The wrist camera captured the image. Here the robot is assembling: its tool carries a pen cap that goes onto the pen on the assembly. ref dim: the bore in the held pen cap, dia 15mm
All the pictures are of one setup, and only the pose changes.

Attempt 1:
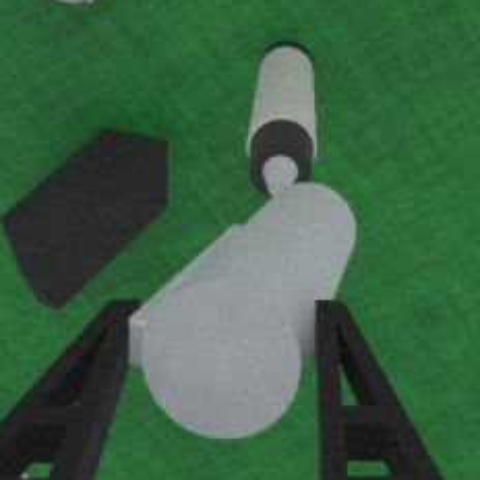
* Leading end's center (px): (308, 229)
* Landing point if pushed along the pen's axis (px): (307, 198)
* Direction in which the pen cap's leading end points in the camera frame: [0.12, -0.09, 0.99]
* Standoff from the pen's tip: 12.4 mm

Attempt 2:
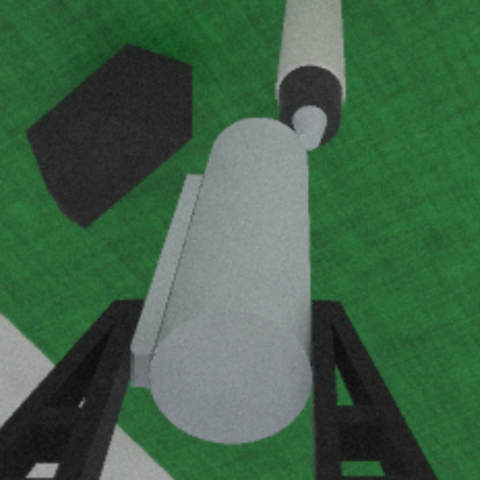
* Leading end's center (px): (259, 162)
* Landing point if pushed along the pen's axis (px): (264, 123)
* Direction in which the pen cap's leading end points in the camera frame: [-0.05, -0.34, 0.94]
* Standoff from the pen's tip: 13.8 mm

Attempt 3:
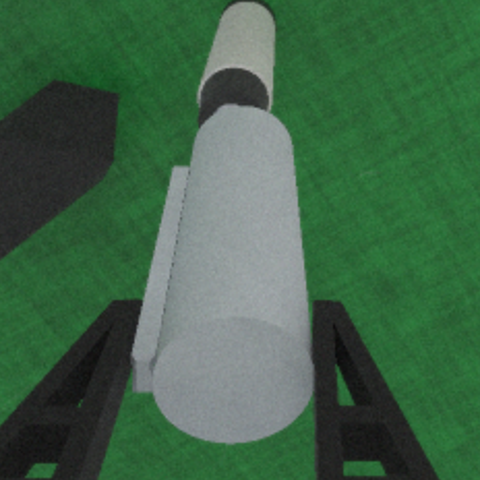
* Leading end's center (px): (243, 150)
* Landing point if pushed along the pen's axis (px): (244, 138)
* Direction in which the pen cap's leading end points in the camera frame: [-0.10, -0.39, 0.92]
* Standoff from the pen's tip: 5.6 mm

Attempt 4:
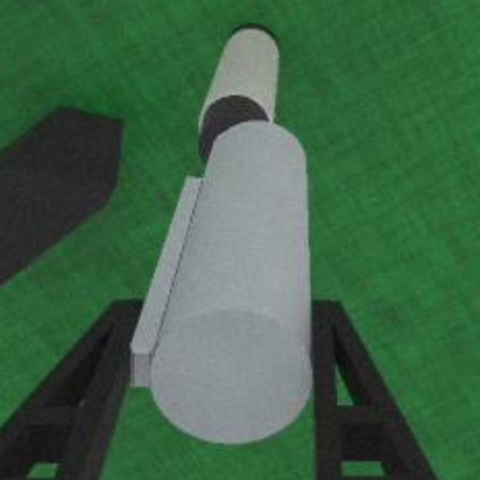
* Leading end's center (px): (257, 165)
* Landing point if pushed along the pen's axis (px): (259, 155)
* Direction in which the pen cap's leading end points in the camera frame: [-0.05, -0.33, 0.94]
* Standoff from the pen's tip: 4.9 mm

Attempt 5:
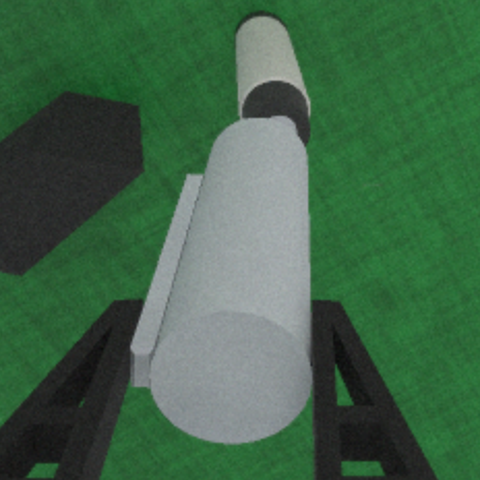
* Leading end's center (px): (259, 162)
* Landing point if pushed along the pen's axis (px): (256, 143)
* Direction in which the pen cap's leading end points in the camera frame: [-0.05, -0.34, 0.94]
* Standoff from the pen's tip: 8.9 mm

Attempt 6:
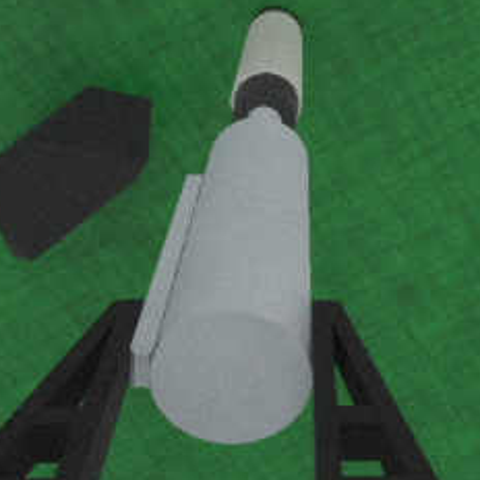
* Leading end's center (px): (259, 162)
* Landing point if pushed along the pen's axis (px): (262, 137)
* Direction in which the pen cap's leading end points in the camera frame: [-0.05, -0.34, 0.94]
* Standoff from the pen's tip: 11.6 mm

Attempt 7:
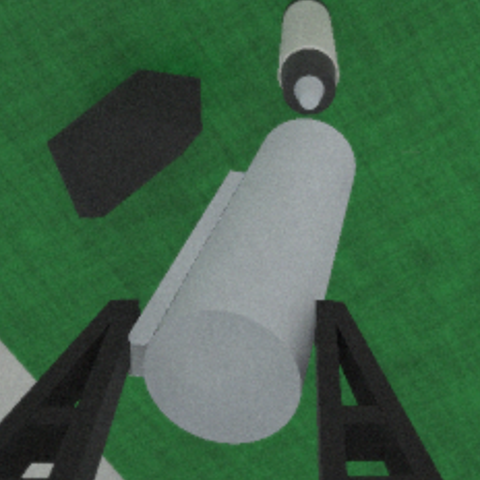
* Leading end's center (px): (307, 163)
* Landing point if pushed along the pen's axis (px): (305, 93)
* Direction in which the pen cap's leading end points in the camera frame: [0.12, -0.34, 0.93]
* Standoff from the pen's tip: 39.4 mm

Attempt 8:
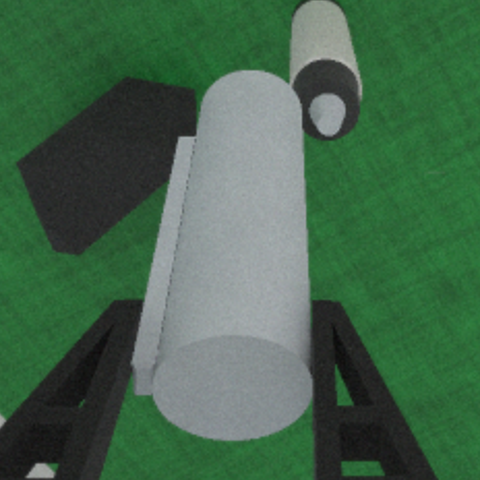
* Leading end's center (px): (251, 113)
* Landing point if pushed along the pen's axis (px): (254, 99)
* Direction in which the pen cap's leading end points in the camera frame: [-0.06, -0.52, 0.85]
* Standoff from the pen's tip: 7.4 mm
